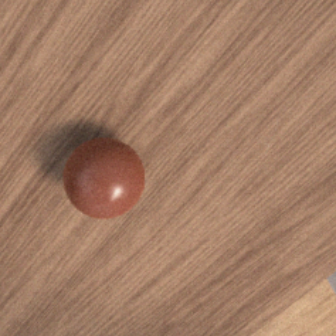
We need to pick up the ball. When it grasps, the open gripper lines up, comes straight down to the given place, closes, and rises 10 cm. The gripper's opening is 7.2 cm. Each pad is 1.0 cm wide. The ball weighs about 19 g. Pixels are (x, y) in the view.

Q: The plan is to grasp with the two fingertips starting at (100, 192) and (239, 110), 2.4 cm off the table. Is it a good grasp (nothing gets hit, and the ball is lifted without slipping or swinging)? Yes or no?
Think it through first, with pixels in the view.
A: Way in: a finger hits the ball at (98, 206).
Answer: No
